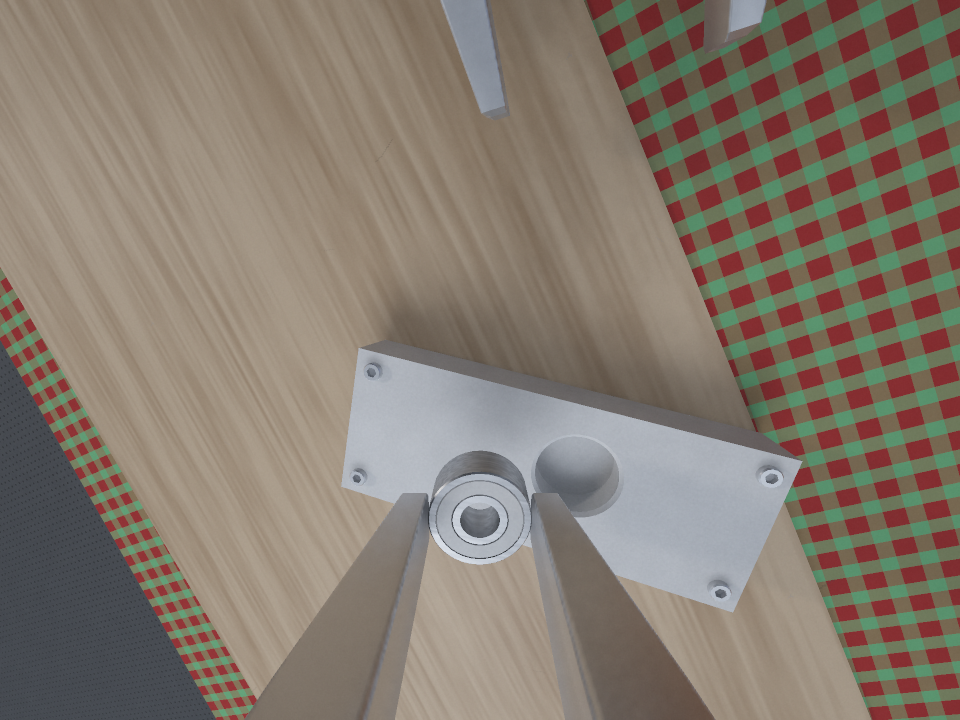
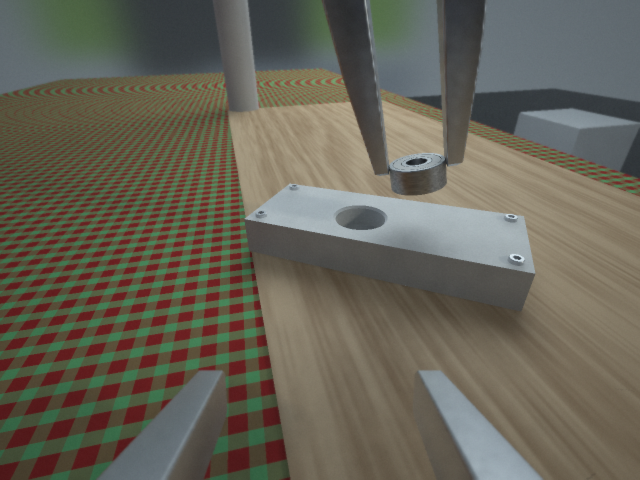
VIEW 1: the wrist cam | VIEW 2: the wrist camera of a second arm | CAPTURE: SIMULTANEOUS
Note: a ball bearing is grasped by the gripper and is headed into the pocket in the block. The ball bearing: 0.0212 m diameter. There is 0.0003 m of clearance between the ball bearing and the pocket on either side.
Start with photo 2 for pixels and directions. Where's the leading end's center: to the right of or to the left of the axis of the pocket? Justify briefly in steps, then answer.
Leading end at (418, 184), pocket at (360, 216)
Gap along the axis ≈ 17.5 mm
Pushed straight in, it lands at (413, 223)
Its miss has a component of 53.3 px to the right
Scale that way ≈ 2.36 px/mm
Offset = 53.3 / 2.36 = 22.6 mm
Answer: Right
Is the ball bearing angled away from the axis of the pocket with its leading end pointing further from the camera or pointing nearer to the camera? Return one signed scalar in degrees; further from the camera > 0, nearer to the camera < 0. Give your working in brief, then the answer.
If it were straight, the ball bearing would be seen about 69° from end-on
It's seen about 69° from end-on
Its tail end leans 69 - 69 = 0°
Answer: 0
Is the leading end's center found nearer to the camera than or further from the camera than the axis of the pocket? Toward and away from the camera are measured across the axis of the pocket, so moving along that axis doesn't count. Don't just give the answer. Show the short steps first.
Photo 2: leading end at (418, 184), pocket at (360, 216)
Photo 1: leading end at (479, 493), pocket at (576, 476)
Let g be the gap along the axis, d the offset away from photo 2's camera, and s the offset to the right in photo 2
s ≈ 22.6 mm
In photo 2 it looks 13.5 mm out along the axis: 0.89 g + 0.45 d - 0.04 s = 13.5
In photo 1 it looks 2.5 mm out along the axis: 0.49 g + 0.86 d - 0.16 s = 2.5
Solving: g = 17.7 mm, d = -3.0 mm
Answer: Nearer
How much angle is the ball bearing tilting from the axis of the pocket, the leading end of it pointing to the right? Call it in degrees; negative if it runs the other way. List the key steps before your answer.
Leading end at (418, 184)
10 mm back along its center line: (416, 160)
If it were straight, that would be at (421, 159)
The difference has a component of 5.3 px to the left
At about 2.71 px/mm, that's 5.3 / 2.71 = 2.0 mm
Its tail end leans asin(2.0 / 10) = 12° that way, so its leading end points to the right
Answer: 12
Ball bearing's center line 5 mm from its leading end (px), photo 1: (479, 507)
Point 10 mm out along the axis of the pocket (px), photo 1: (579, 498)
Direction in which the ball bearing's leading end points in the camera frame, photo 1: [0.00, -0.20, 0.98]
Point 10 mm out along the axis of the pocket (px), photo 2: (361, 195)
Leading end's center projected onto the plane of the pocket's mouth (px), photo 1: (492, 458)
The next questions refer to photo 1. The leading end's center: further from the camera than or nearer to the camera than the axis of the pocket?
Nearer
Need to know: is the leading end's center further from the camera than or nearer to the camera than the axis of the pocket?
Nearer
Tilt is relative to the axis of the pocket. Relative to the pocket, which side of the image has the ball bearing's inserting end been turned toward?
Left
